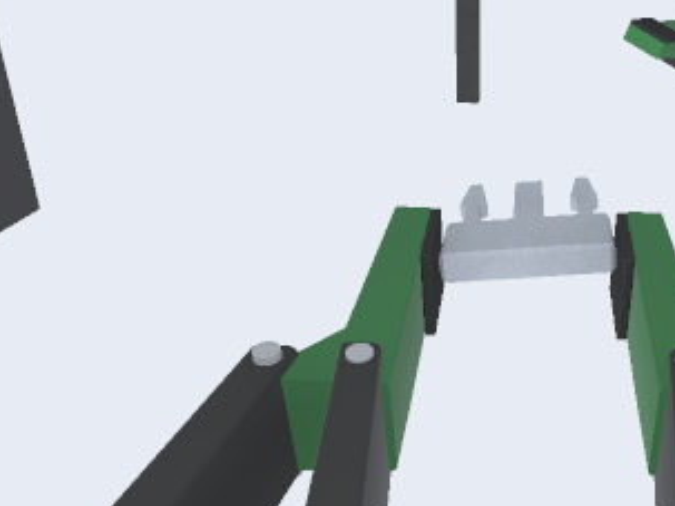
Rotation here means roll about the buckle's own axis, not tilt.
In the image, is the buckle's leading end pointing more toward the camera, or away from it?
Away
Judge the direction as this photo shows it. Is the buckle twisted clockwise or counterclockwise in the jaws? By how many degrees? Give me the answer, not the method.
Counterclockwise, 6°
